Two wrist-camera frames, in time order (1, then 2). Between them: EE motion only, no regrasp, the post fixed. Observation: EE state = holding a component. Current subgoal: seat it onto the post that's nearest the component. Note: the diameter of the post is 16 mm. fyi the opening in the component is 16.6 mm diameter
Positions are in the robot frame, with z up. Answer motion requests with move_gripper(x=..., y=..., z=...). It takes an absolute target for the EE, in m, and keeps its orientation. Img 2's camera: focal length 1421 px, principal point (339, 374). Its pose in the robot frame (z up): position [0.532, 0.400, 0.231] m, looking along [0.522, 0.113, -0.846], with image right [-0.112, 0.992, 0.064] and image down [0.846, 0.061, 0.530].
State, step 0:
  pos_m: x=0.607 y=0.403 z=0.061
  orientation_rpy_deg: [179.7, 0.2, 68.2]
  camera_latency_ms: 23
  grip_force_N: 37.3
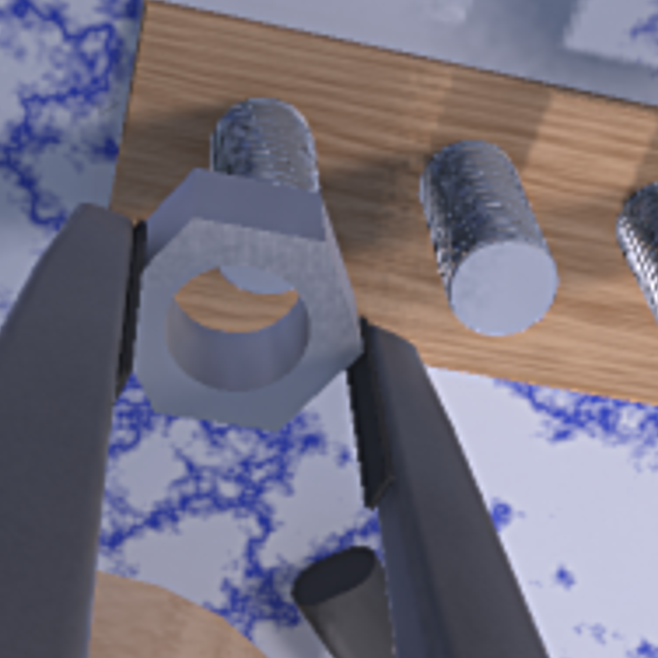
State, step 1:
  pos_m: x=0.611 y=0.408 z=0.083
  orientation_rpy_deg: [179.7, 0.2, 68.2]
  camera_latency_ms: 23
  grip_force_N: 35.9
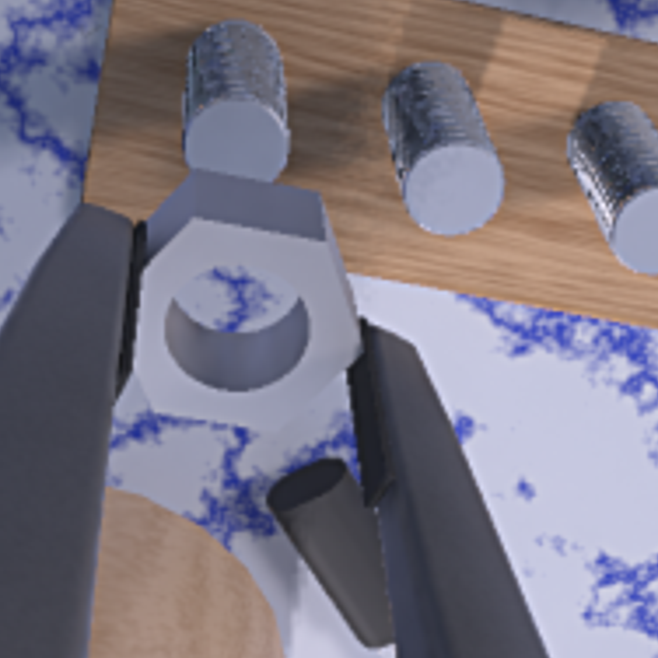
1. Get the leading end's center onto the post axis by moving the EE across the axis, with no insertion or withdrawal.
move_gripper(x=0.611, y=0.408, z=0.083)
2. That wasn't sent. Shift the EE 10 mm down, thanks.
move_gripper(x=0.611, y=0.408, z=0.073)
